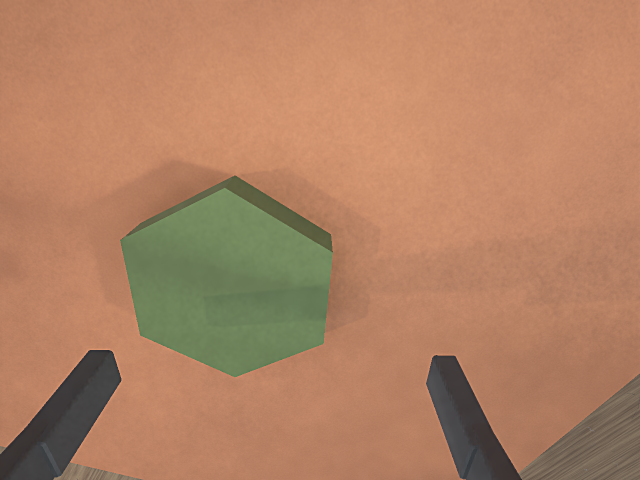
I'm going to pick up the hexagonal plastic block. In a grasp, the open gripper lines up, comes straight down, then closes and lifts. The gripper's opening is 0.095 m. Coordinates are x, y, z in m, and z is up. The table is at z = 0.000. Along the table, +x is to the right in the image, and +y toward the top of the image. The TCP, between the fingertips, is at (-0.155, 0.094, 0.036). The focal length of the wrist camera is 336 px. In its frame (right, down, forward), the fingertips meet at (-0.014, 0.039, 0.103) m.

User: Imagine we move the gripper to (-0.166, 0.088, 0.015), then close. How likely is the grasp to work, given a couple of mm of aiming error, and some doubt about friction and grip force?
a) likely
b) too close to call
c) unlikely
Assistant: b
